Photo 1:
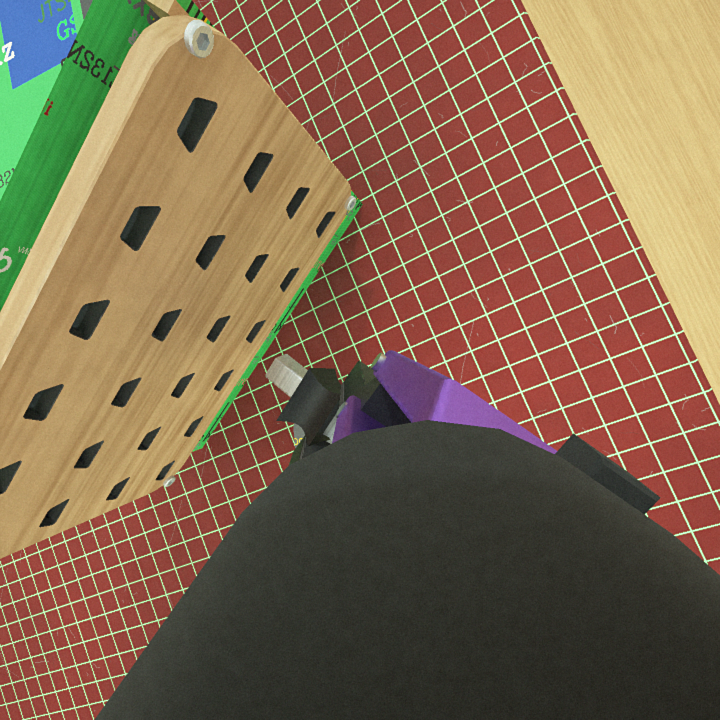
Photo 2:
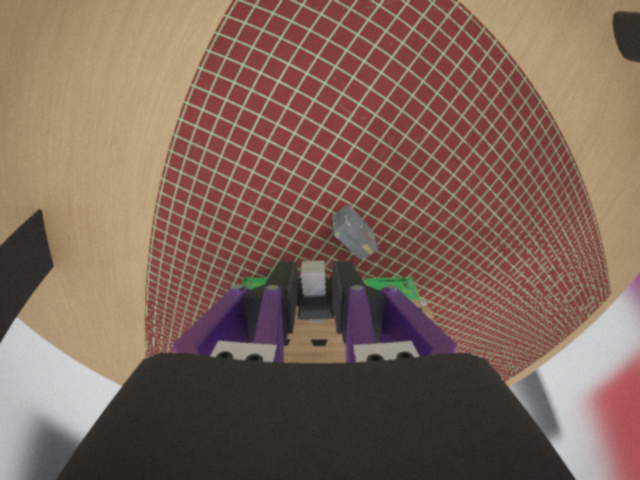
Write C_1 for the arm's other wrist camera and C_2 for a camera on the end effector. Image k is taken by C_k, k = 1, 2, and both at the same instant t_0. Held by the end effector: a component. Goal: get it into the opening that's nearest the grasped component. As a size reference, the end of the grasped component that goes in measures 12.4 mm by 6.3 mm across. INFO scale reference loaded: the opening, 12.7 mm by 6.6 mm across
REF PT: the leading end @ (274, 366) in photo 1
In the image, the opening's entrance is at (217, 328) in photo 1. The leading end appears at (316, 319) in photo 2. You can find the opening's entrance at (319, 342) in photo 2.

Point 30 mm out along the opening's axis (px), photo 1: (273, 376)
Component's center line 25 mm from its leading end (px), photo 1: (323, 406)
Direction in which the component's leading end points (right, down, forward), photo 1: [-0.77, -0.57, 0.30]
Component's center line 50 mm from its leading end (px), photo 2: (313, 270)
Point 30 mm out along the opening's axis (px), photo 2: (319, 319)
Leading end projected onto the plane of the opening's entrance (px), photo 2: (316, 339)
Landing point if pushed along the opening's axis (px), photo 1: (224, 324)
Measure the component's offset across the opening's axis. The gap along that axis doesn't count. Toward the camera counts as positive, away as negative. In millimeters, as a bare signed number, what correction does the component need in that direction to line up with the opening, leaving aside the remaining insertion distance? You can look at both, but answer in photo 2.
2.7
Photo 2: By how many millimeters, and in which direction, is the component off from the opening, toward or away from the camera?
2.7 mm away from the camera
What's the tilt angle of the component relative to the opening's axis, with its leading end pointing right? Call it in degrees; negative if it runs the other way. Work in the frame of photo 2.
+2
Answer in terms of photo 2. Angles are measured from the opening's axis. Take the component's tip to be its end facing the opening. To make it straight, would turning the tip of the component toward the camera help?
Yes
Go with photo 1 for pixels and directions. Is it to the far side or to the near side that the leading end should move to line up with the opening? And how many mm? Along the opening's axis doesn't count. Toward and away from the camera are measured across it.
Near side, 1.9 mm
